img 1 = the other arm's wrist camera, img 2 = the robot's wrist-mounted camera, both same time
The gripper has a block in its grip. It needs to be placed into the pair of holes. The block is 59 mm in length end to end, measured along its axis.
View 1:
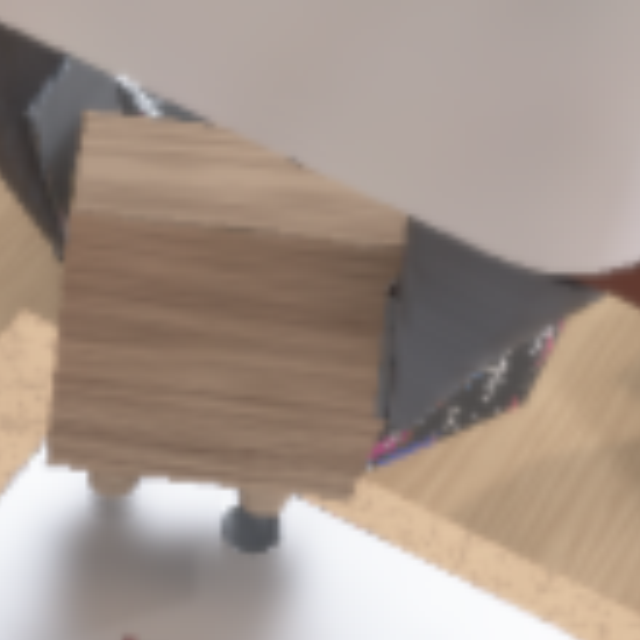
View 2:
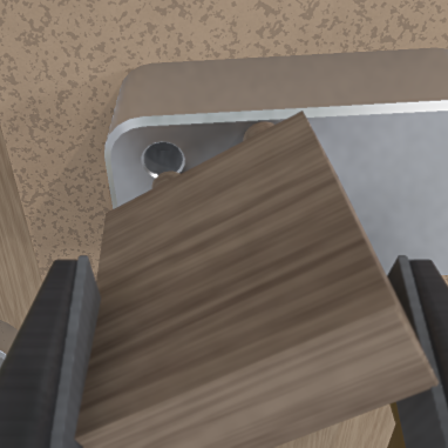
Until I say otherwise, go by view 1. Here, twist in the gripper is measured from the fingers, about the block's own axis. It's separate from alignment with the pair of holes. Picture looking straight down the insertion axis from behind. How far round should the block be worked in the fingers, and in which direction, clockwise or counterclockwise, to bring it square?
30° clockwise
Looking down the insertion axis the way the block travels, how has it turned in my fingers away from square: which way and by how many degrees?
Counterclockwise, 30 degrees
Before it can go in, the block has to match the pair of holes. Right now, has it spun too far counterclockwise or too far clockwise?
counterclockwise
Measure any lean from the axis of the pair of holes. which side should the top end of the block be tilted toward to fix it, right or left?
left
